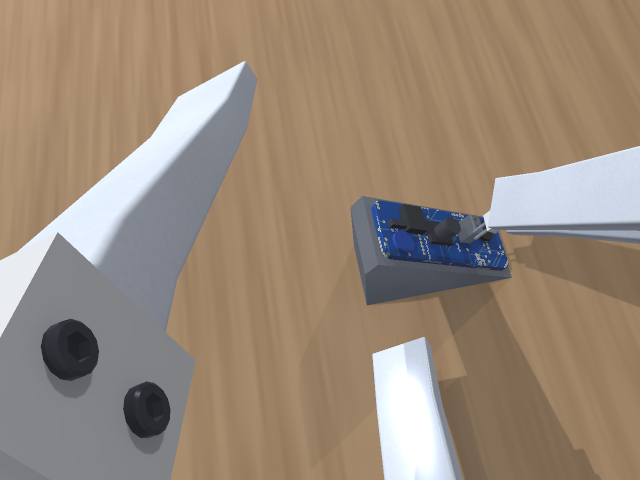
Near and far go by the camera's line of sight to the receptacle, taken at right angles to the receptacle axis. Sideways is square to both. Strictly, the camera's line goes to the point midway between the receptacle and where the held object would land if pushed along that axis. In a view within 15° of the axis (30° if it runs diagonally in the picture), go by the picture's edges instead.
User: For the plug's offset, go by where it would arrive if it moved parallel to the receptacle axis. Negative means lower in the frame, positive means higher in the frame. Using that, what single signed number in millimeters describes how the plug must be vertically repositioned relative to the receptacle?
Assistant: +2.7 mm

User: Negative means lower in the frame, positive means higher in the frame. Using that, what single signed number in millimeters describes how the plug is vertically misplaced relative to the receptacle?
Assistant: -2.7 mm

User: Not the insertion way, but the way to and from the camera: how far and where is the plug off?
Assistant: 5.6 mm too close to the camera

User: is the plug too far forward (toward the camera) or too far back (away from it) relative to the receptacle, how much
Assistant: too far forward, 5.6 mm
